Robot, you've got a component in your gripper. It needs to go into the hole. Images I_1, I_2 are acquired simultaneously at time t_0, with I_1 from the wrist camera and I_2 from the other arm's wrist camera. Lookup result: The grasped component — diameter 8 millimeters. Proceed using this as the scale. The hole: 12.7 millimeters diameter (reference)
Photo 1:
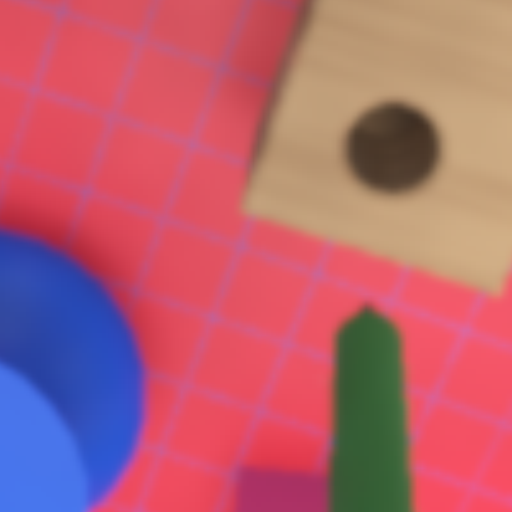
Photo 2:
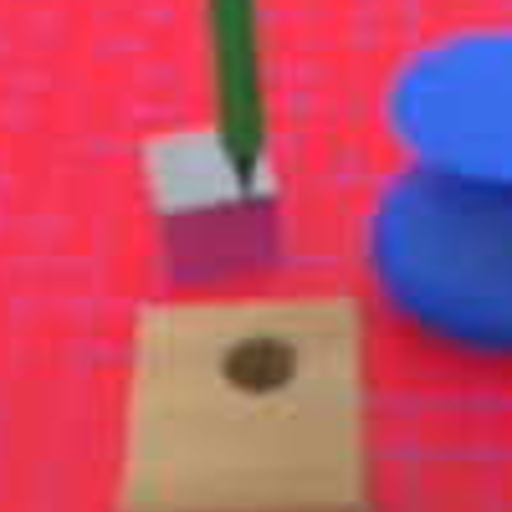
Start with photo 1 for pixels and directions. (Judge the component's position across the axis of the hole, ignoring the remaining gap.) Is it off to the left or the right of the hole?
left
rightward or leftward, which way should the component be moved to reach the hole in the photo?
rightward
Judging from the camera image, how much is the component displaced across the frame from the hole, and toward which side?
5 mm toward the left
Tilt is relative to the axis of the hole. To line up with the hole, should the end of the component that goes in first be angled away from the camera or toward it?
away
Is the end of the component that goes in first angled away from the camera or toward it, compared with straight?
toward
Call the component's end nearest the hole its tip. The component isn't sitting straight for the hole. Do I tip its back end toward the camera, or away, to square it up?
Toward
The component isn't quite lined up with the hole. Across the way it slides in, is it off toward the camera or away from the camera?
away
